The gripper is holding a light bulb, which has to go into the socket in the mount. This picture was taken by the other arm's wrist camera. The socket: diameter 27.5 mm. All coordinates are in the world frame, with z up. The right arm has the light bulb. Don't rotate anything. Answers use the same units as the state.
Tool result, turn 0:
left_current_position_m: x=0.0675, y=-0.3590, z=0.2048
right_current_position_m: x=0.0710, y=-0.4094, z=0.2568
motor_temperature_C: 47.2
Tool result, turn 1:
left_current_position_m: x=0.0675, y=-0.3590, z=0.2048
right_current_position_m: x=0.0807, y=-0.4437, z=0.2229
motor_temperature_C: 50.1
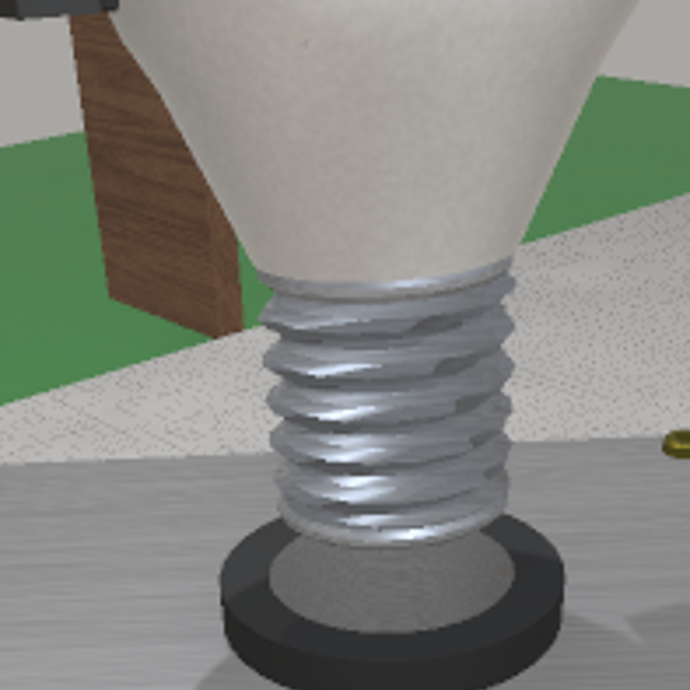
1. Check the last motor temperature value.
50.1 C
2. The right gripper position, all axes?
x=0.0807, y=-0.4437, z=0.2229
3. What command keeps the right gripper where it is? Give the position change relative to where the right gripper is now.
x=0.0000, y=0.0000, z=0.0000
